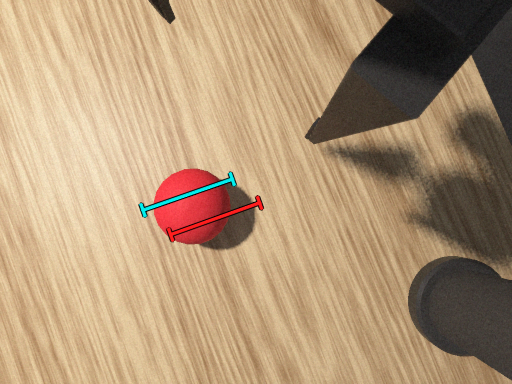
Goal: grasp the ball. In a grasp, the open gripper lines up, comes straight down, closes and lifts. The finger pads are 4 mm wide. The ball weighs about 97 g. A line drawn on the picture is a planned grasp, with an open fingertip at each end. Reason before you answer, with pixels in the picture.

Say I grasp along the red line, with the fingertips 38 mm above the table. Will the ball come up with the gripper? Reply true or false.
Open fingertips: [170, 234] and [259, 202]
Way in: a finger hits the ball at [166, 233].
Answer: false
